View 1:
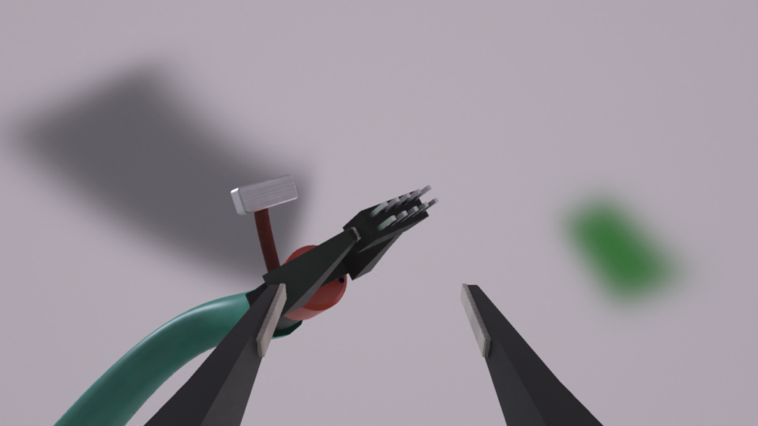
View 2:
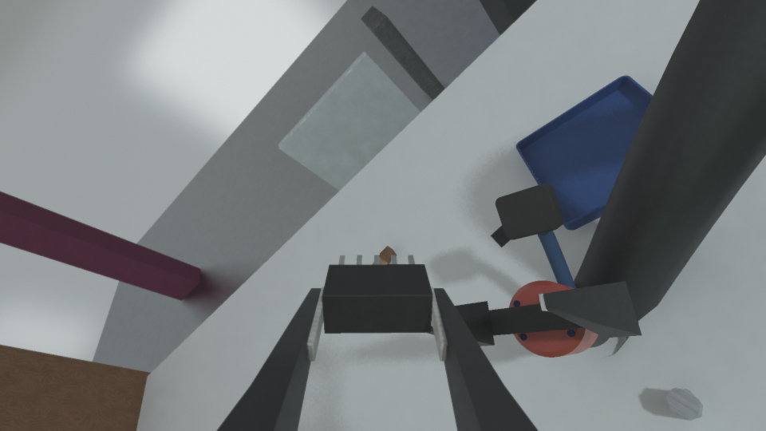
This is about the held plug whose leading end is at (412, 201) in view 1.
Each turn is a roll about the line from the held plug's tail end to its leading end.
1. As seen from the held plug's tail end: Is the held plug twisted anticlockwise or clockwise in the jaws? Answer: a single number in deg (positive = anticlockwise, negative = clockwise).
0
